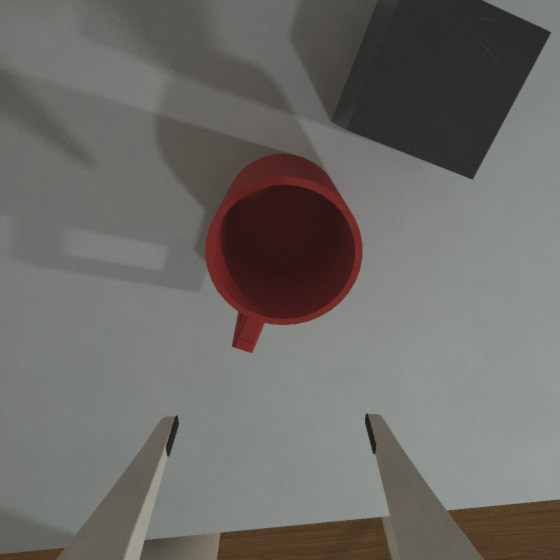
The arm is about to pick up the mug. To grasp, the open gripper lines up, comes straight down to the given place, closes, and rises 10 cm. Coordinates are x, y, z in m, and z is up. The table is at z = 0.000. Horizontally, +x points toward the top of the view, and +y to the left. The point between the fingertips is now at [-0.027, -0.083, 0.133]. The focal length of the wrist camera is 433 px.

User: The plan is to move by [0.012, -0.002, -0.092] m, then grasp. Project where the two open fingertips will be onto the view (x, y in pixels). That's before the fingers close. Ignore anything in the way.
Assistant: [213, 293] and [340, 291]

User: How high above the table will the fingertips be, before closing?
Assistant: 0.041 m

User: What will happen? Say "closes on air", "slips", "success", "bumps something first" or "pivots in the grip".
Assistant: success
